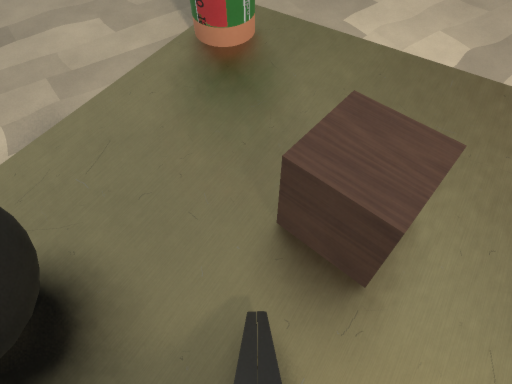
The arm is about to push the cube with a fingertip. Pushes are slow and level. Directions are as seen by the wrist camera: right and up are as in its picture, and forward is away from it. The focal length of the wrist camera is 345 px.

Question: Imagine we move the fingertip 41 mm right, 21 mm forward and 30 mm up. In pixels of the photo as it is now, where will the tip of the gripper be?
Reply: (350, 233)

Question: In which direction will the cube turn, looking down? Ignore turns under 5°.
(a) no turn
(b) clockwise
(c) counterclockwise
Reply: c

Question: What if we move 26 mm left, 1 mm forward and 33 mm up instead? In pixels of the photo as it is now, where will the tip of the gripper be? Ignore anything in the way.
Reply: (187, 229)

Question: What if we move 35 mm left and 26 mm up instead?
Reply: (165, 250)

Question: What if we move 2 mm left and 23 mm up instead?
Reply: (252, 257)

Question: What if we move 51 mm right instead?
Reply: (391, 318)
